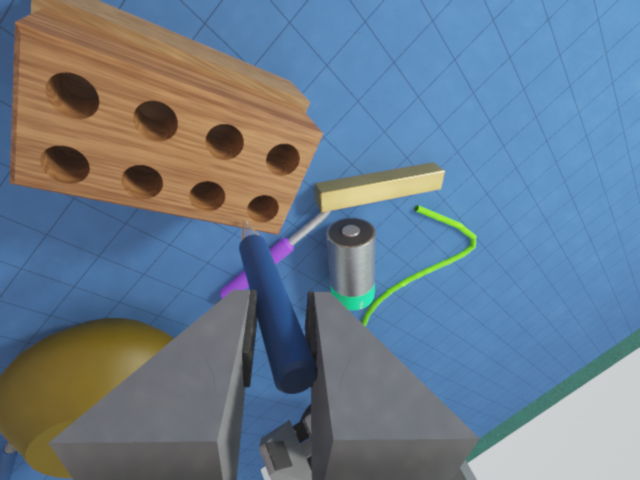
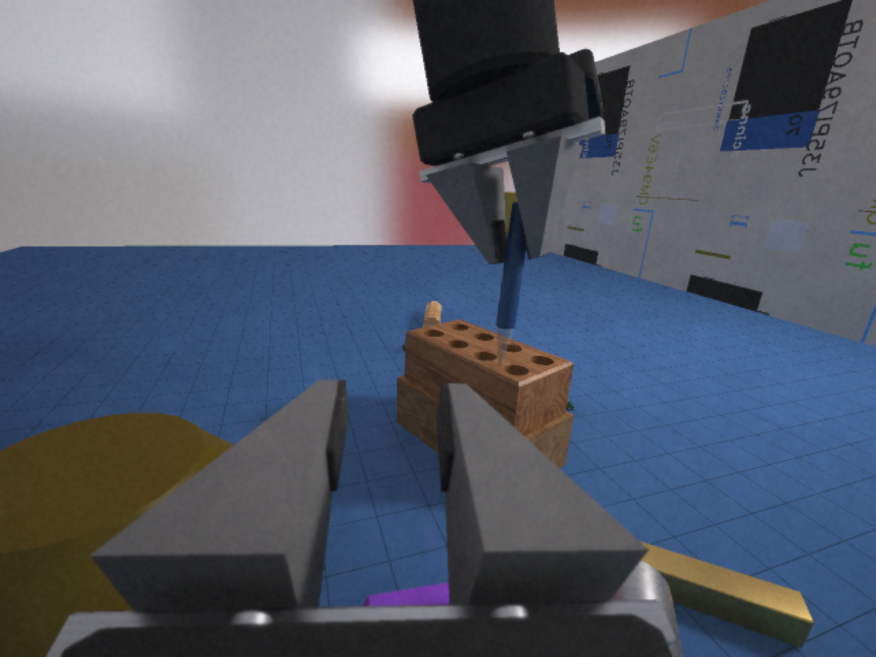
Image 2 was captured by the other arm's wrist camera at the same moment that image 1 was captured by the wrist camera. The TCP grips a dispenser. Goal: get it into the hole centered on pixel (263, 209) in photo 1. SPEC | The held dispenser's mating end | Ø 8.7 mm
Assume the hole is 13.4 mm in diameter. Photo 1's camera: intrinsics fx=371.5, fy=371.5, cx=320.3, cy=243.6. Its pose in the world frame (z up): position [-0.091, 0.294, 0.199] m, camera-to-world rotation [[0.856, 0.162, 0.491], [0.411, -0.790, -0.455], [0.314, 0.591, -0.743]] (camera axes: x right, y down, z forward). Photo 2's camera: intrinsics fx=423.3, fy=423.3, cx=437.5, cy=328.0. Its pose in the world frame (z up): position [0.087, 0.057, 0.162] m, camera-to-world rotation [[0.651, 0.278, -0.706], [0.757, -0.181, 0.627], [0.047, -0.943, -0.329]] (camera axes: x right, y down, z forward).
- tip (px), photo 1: (244, 222)
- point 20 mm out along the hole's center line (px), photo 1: (273, 237)
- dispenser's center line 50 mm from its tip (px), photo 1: (268, 293)
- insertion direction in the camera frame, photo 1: [-0.31, -0.59, 0.74]
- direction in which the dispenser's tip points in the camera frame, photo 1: [-0.31, -0.47, 0.83]
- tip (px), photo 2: (499, 364)
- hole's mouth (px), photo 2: (516, 370)
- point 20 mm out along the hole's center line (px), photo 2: (520, 334)
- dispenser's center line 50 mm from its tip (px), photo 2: (513, 270)
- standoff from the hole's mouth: 2.4 mm
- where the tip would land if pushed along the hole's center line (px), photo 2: (499, 368)
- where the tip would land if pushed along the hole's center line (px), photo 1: (243, 218)

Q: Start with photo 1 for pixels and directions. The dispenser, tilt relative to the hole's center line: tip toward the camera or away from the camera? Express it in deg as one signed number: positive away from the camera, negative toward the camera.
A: +8.2

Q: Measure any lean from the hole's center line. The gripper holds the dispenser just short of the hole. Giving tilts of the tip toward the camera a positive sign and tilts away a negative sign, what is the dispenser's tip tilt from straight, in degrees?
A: -8.2°
